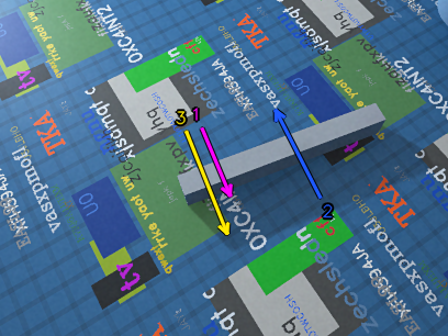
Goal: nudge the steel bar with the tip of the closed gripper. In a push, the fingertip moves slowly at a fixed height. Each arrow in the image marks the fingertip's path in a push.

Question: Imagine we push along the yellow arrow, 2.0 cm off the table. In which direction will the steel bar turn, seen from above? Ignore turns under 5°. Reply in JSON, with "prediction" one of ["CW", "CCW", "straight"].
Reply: {"prediction": "CCW"}
